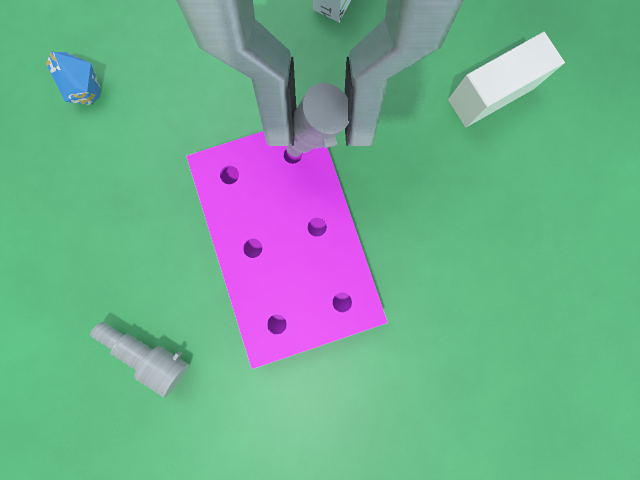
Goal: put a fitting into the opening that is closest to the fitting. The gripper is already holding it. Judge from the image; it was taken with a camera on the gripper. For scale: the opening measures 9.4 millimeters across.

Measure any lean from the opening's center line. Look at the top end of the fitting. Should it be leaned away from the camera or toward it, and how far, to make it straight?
Away from the camera, 7 degrees

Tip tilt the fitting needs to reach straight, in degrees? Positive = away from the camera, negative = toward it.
-7°

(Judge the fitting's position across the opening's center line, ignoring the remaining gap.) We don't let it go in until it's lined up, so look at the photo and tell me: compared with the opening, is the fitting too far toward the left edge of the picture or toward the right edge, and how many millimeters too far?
Toward the right edge, 1.5 mm

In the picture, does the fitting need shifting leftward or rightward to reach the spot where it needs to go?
It needs shifting leftward.

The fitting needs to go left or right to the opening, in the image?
Left

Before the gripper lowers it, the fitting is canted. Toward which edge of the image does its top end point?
Right

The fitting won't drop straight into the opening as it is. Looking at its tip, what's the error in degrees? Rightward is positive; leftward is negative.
-17°
